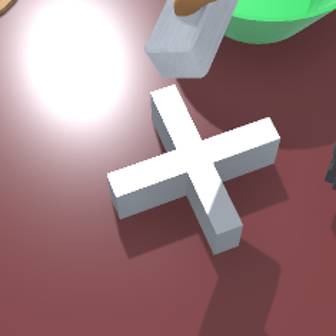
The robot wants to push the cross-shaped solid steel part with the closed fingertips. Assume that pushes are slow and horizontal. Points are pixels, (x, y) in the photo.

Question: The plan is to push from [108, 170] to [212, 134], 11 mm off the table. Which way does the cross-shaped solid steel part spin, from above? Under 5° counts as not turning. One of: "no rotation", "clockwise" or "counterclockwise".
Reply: clockwise
